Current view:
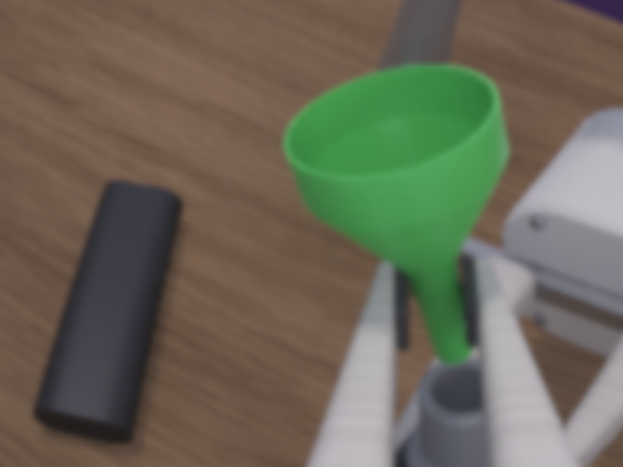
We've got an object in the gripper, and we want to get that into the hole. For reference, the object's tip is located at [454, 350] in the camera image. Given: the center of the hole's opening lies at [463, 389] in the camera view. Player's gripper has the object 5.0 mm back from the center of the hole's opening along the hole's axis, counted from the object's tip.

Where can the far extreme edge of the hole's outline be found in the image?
[462, 366]
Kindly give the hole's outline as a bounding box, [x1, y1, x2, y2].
[430, 366, 495, 413]
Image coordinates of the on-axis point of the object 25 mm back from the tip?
[429, 262]
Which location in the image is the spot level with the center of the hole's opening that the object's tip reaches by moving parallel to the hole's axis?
[454, 366]
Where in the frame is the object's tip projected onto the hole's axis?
[463, 373]
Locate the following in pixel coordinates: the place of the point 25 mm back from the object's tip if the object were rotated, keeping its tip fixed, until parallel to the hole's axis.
[452, 261]
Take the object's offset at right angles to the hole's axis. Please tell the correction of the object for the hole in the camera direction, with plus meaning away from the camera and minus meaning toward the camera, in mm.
-6.8 mm
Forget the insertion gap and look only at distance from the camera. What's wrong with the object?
Too far from the camera.
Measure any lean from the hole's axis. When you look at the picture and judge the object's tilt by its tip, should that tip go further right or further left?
The tip should go further left.
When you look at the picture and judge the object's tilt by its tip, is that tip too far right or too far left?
The tip is too far right.
